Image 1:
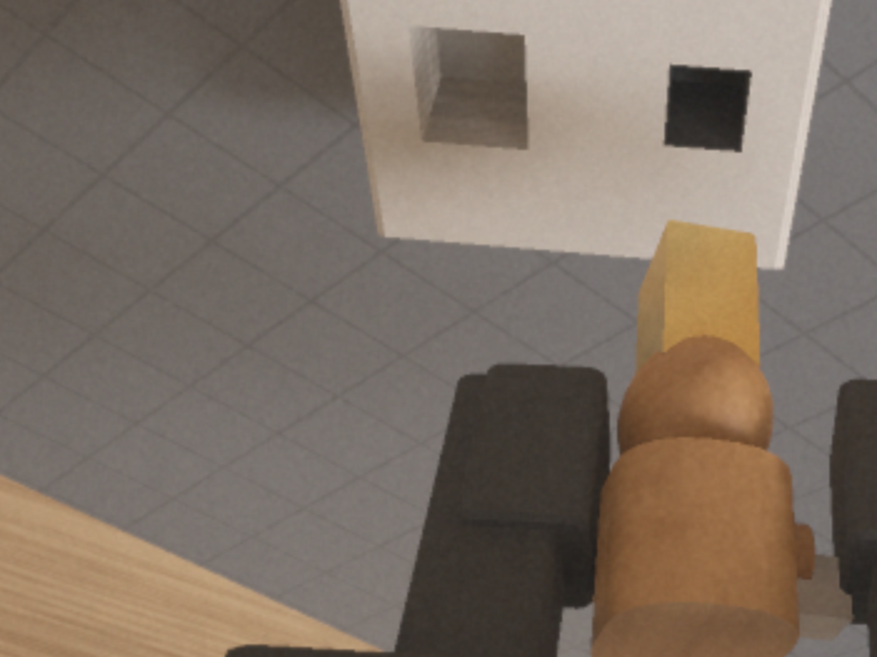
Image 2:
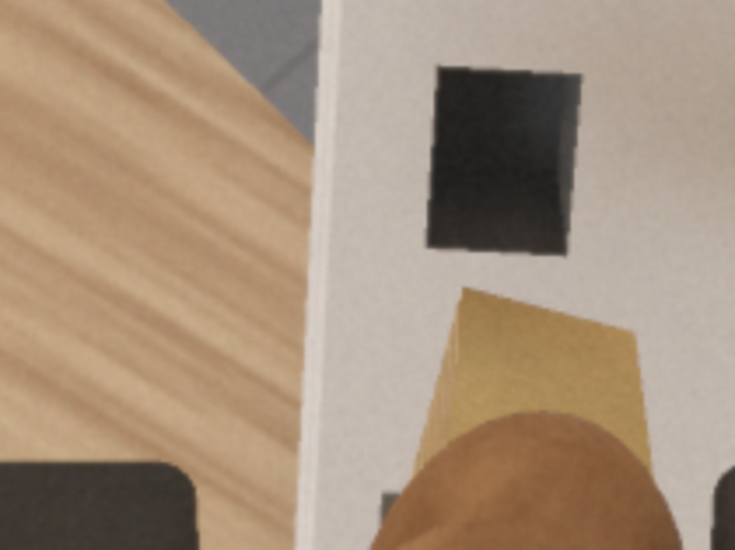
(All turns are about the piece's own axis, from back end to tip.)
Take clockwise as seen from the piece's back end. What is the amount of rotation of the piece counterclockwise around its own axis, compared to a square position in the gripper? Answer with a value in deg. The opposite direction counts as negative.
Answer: -15
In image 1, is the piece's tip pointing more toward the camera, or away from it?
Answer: away
